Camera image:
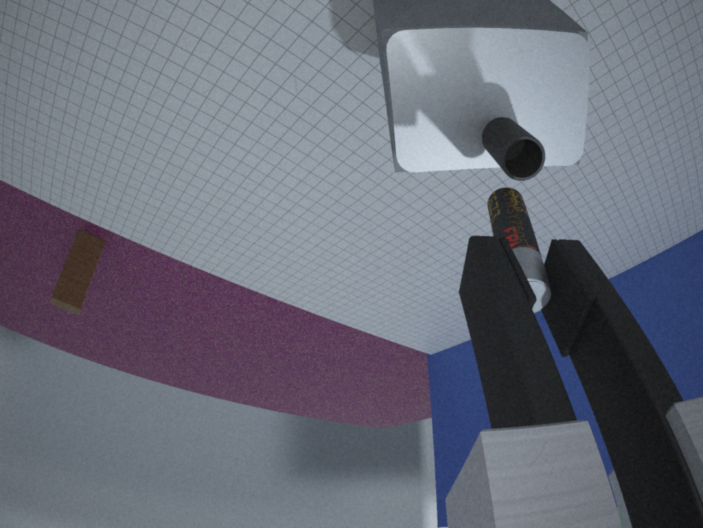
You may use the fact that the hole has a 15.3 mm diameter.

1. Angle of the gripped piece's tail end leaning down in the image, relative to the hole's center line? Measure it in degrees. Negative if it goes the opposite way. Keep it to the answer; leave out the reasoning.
7
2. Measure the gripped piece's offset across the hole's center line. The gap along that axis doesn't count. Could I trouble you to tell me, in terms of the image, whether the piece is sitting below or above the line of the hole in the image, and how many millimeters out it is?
Below, 17.9 mm
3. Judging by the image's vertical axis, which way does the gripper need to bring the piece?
Up
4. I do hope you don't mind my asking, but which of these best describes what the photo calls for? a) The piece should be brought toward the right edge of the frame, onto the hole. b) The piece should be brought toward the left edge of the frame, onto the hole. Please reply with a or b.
a
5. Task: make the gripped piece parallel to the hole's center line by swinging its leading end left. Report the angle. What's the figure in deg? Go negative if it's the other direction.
7
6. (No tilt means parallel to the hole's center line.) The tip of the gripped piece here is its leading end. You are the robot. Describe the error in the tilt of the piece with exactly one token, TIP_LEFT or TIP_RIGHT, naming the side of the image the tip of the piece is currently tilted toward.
TIP_RIGHT
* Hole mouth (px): (523, 158)
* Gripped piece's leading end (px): (505, 202)
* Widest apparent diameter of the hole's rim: 40 px
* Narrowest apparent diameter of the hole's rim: 36 px
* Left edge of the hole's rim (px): (505, 156)
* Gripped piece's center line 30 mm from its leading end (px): (517, 253)
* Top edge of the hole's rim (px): (527, 139)
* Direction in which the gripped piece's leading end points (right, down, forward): [0.17, -0.66, 0.73]
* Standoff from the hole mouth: 1.3 mm
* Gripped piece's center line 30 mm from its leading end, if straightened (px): (531, 244)
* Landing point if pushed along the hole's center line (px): (504, 201)
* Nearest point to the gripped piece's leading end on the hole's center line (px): (525, 160)
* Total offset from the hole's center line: 18.5 mm
